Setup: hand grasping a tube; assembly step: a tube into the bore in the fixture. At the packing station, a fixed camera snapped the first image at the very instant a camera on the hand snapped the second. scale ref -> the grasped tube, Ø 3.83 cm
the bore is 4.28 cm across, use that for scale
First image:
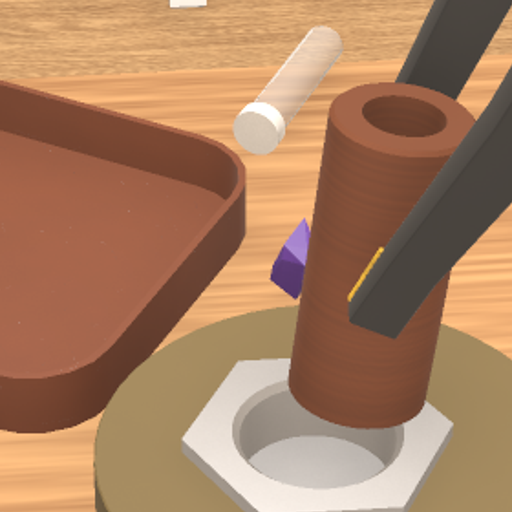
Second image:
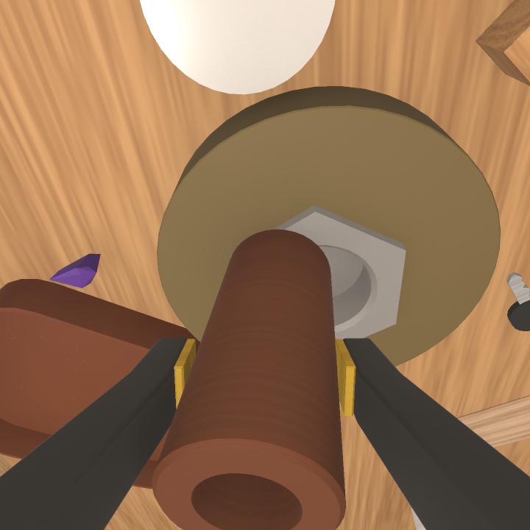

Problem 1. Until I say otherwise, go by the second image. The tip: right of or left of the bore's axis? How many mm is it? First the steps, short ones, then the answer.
Tip at [278, 275], bore at [317, 294]
Gap along the axis ≈ 2.6 mm
Pushed straight in, it lands at [278, 271]
Its miss has a component of 36.7 px left
Scale that way ≈ 2.6 px/mm
Offset = 36.7 / 2.6 = 14.1 mm
So: Left, 14.1 mm
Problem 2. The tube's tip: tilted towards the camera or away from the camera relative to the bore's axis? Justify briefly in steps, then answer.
Tip at [278, 275]
50 mm back along its center line: [264, 375]
If it were straight, that would be at [279, 389]
The difference has a component of 12.9 px towards the camera
At about 2.34 px/mm, that's 12.9 / 2.34 = 5.5 mm
Its back end leans asin(5.5 / 50) = 6° that way, so its tip points away from the camera
So: Away
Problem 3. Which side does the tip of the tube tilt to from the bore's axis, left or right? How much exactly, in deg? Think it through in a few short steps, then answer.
Tip at [278, 275]
50 mm back along its center line: [264, 375]
If it were straight, that would be at [279, 389]
The difference has a component of 12.6 px left
At about 3.69 px/mm, that's 12.6 / 3.69 = 3.4 mm
Its back end leans asin(3.4 / 50) = 4° that way, so its tip points right
So: Right, 4°
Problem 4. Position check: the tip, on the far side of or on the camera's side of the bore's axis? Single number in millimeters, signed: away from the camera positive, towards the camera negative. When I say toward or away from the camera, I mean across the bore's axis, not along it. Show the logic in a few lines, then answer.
The second image: tip at [278, 275], bore at [317, 294]
The first image: tip at [356, 388], bore at [318, 431]
Let g be the gap along the axis, d the offset away from the second image's camera, and s the offset to the right in the second image
s ≈ -14.1 mm
In the second image it looks -8.4 mm out along the axis: 0.66 g + 0.75 d + 0.05 s = -8.4
In the first image it looks 10.2 mm across the axis (right is positive): -0.99 d + 0.16 s = 10.2
Solving: g = 2.6 mm, d = -12.6 mm
So: -12.6
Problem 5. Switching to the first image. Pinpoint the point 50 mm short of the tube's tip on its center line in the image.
[384, 232]
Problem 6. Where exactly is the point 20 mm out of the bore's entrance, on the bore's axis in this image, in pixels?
[320, 373]
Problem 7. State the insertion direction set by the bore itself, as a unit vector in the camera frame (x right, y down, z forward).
[0.00, 0.75, 0.66]
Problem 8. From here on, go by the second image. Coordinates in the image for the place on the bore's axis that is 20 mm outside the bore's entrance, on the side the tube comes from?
[321, 331]
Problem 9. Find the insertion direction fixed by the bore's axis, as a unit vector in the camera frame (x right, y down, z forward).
[0.03, -0.60, 0.80]
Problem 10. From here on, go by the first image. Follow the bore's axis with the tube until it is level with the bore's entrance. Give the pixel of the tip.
[356, 395]
